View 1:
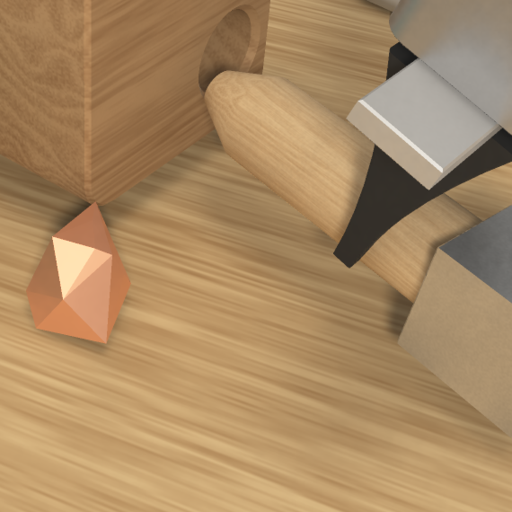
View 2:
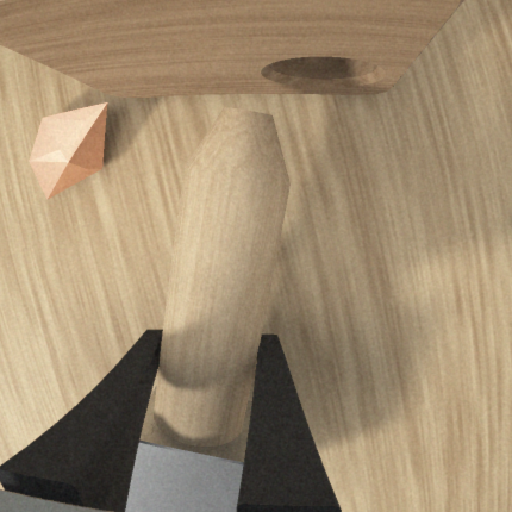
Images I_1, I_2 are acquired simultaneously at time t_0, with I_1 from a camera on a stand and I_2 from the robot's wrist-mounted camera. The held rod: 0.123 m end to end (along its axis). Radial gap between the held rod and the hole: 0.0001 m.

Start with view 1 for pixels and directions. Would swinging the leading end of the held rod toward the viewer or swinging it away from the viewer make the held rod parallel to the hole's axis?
Toward
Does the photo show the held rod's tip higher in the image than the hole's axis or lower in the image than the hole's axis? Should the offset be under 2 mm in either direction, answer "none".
Lower
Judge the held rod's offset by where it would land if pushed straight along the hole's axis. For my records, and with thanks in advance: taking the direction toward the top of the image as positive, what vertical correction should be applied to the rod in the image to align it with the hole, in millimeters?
+10 mm
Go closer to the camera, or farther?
Farther.
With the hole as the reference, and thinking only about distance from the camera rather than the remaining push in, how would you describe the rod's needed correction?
Further from the camera
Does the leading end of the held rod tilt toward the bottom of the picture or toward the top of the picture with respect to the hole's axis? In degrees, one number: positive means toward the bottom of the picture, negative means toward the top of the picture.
-10.9
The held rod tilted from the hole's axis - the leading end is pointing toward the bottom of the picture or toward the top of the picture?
Up
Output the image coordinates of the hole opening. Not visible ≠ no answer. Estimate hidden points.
[230, 54]
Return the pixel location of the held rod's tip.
[219, 88]
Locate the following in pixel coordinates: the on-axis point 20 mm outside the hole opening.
[286, 78]
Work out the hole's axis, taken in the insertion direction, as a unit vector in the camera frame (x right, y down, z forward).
[-0.74, -0.43, 0.51]
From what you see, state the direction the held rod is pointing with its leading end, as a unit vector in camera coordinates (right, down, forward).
[-0.62, -0.59, 0.52]
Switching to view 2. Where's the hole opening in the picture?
[323, 73]
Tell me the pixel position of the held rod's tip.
[248, 111]
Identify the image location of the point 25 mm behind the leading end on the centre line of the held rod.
[231, 211]
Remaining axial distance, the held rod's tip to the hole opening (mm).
10 mm
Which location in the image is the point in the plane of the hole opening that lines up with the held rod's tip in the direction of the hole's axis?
[248, 72]
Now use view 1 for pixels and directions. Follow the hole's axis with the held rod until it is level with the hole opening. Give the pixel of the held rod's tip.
[192, 76]
